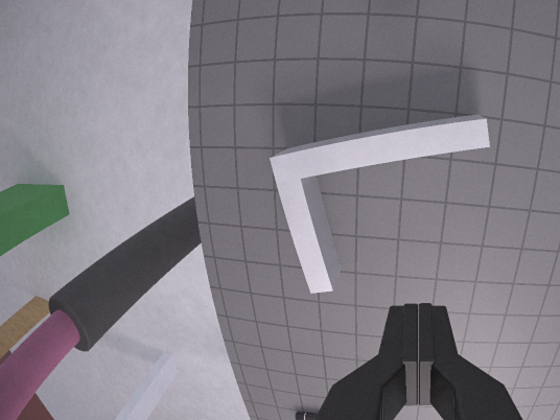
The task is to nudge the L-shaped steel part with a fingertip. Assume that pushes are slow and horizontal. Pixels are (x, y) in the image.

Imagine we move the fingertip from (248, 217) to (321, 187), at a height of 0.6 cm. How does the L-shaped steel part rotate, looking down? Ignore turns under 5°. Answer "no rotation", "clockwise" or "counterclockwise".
no rotation

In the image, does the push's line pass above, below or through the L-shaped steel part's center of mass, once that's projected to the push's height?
Through it

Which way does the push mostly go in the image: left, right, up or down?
right
